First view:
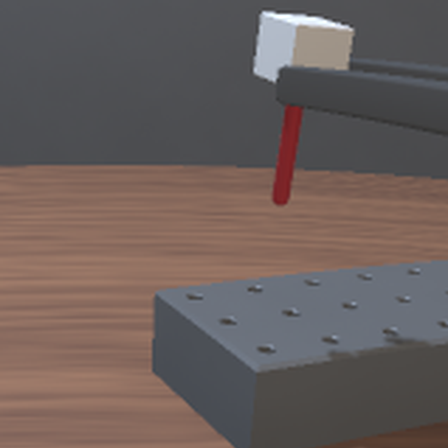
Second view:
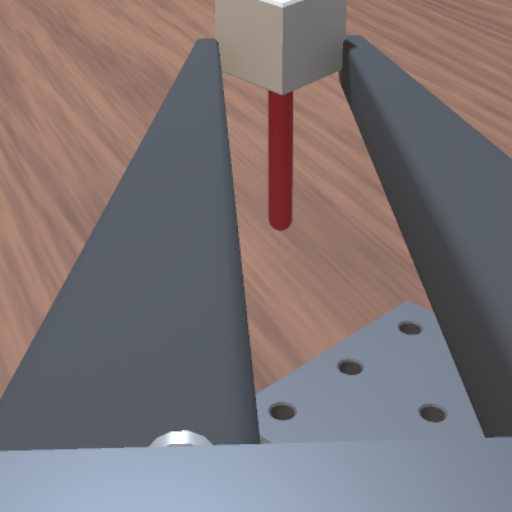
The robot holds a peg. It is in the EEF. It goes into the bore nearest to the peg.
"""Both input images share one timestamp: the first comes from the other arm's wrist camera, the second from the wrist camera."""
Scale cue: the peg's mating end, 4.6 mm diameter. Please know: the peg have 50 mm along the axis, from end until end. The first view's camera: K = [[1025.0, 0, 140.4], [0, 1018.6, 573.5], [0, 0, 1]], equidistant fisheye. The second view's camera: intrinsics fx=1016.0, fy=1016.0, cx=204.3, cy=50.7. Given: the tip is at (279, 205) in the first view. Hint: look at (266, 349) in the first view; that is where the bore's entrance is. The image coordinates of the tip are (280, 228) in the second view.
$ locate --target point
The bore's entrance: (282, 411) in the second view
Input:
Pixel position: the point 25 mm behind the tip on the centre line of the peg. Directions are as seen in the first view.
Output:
(293, 114)

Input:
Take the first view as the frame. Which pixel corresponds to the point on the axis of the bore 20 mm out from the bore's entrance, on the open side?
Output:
(272, 282)

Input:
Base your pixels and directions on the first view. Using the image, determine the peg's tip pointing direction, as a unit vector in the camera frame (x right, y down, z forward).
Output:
[-0.09, 0.78, 0.61]

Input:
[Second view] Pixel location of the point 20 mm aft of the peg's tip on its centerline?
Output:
(280, 136)

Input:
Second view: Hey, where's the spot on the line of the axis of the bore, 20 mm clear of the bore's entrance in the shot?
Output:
(283, 326)

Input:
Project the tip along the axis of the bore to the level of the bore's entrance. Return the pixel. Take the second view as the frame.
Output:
(279, 411)

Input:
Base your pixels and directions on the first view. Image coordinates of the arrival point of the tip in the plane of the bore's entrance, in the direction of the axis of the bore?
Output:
(266, 350)

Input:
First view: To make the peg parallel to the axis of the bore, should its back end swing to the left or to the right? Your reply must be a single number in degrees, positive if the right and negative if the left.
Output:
-4.0

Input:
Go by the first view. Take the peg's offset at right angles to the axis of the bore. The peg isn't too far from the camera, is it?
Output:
No, it isn't.

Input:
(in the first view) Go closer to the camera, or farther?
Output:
Farther.

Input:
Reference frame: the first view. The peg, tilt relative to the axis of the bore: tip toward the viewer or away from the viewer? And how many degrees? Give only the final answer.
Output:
1.2° away

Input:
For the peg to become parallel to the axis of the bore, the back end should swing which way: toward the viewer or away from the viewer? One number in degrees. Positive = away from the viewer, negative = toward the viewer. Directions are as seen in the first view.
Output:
1.2

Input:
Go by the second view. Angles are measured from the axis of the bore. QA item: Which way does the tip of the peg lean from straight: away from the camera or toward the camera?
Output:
The tip leans 4.1° away from the camera.
